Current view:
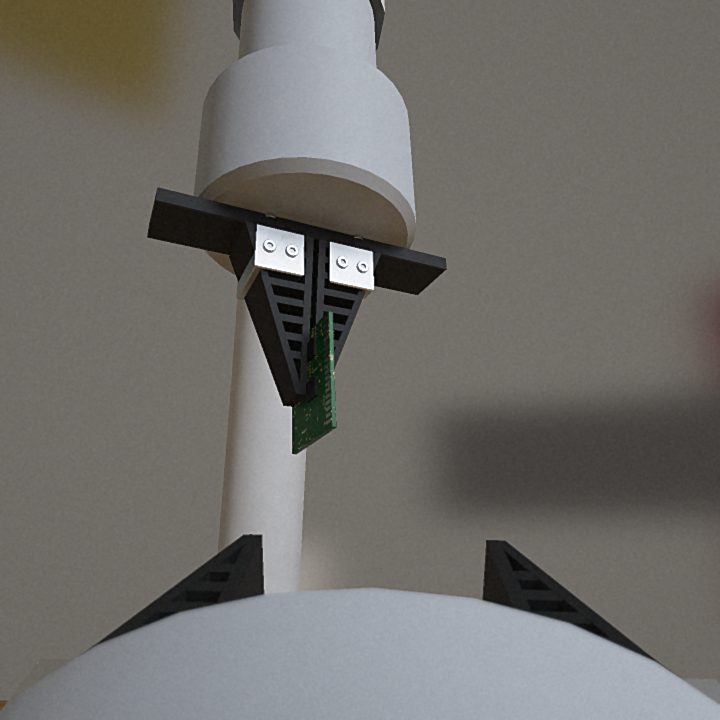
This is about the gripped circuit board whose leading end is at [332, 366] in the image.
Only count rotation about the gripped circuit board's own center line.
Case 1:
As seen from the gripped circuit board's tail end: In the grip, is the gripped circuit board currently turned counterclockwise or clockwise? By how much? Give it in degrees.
clockwise, 1°
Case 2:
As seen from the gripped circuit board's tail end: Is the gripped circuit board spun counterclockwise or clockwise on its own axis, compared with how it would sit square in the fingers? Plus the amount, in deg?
clockwise, 1°
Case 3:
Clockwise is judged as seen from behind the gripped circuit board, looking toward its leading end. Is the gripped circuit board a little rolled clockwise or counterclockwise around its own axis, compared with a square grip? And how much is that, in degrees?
clockwise, 1°
